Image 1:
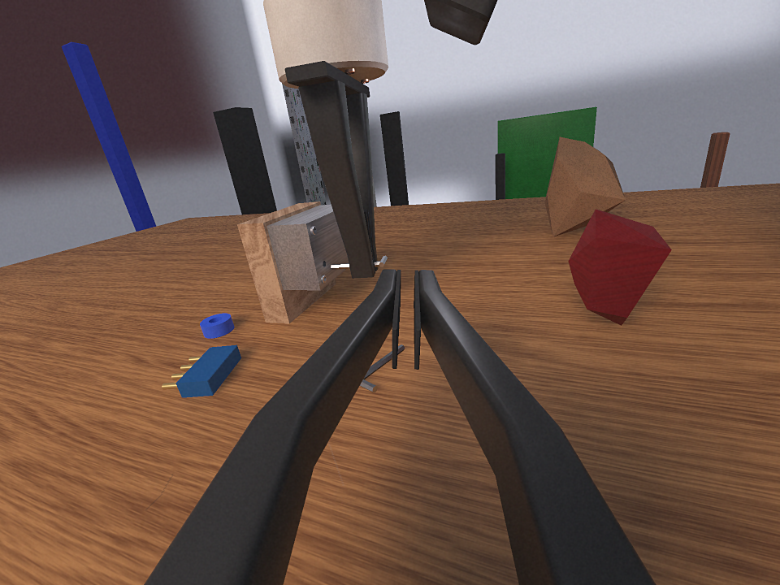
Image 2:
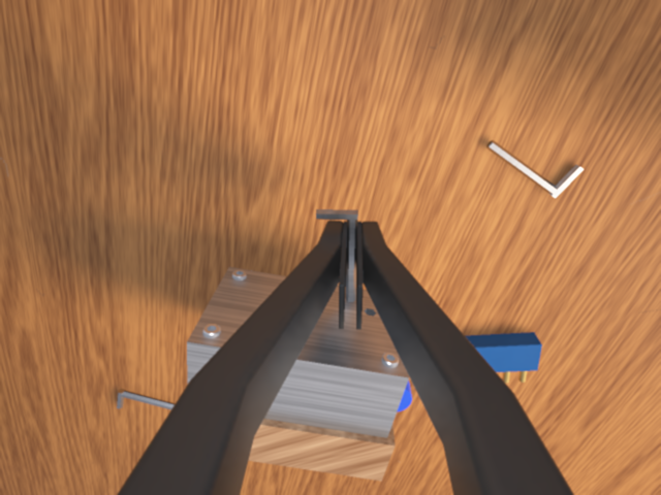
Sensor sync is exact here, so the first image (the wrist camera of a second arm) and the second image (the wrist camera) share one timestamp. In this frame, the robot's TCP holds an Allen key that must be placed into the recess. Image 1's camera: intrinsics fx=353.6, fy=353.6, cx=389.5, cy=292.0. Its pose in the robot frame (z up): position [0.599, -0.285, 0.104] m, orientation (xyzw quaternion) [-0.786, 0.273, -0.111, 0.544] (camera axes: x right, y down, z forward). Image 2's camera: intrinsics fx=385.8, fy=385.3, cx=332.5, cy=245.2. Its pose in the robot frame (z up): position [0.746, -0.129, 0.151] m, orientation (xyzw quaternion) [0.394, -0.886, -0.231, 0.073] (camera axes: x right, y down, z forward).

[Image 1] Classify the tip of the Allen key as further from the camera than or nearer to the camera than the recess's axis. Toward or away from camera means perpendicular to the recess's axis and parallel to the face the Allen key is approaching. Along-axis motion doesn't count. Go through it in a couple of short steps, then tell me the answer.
Image 1: tip at [331, 267], recess at [324, 263]
Image 2: tip at [350, 300], recess at [370, 312]
Let g be the gap along the axis, d the offset away from image 1's camera, and s the offset downward in image 1
s ≈ 2.1 mm
In image 1 it looks 4.6 mm out along the axis: 0.86 g + 0.5 d = 4.6
In image 2 it looks -8.1 mm across the axis (right is positive): -0.99 d + 0.15 s = -8.1
Solving: g = 0.4 mm, d = 8.5 mm
So: Further
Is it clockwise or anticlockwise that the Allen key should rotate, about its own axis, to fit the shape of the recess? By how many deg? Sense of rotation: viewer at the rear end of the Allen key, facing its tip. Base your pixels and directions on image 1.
Unclear from this view: somewhere between 18° clockwise and 22° anticlockwise. A closer look or another angle would help.
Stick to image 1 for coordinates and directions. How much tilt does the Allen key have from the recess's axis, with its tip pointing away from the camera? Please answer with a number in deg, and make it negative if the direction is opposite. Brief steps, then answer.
Tip at [331, 267]
30 mm back along its center line: [375, 264]
If it were straight, that would be at [373, 266]
The difference has a component of 2.8 px further from the camera
At about 0.59 px/mm, that's 2.8 / 0.59 = 4.7 mm
Its rear end leans asin(4.7 / 30) = 9° that way, so its tip points nearer to the camera
So: -9
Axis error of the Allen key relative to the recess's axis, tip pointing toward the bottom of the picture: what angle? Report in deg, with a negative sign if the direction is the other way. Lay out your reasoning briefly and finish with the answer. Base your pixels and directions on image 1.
Tip at [331, 267]
30 mm back along its center line: [375, 264]
If it were straight, that would be at [373, 266]
The difference has a component of 2.5 px toward the top of the picture
At about 1.55 px/mm, that's 2.5 / 1.55 = 1.6 mm
Its rear end leans asin(1.6 / 30) = 3° that way, so its tip points toward the bottom of the picture
So: 3
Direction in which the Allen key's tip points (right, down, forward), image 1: [-0.98, 0.05, 0.19]
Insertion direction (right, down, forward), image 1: [-0.94, -0.02, 0.34]
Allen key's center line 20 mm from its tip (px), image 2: [351, 253]
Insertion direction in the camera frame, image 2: [-0.16, 0.87, 0.47]
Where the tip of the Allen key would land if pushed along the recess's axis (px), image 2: [350, 301]
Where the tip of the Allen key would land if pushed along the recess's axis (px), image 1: [331, 267]
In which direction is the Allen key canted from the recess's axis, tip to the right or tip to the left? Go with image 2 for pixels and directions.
Right
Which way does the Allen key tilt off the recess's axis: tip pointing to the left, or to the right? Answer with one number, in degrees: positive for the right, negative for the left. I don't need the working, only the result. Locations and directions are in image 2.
10
